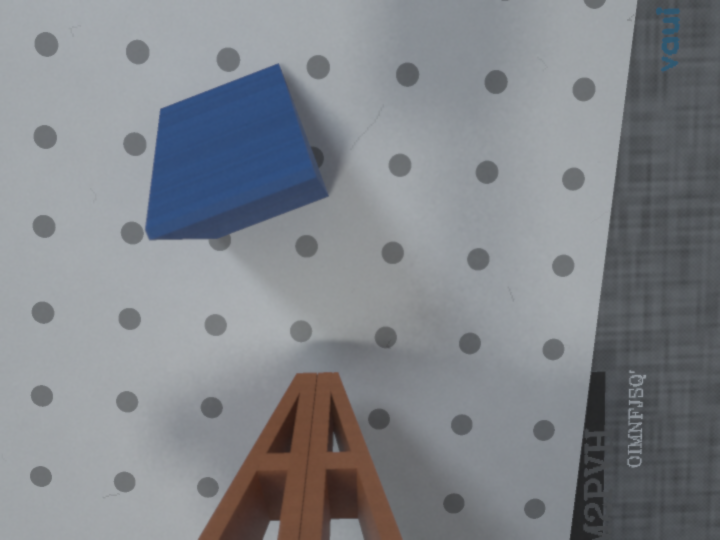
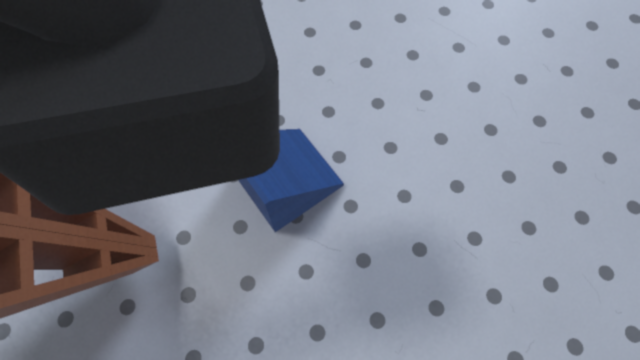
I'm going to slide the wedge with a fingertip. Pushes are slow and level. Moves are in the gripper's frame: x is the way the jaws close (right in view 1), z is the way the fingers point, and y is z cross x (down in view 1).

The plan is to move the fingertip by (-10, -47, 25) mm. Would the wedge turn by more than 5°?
Yes.
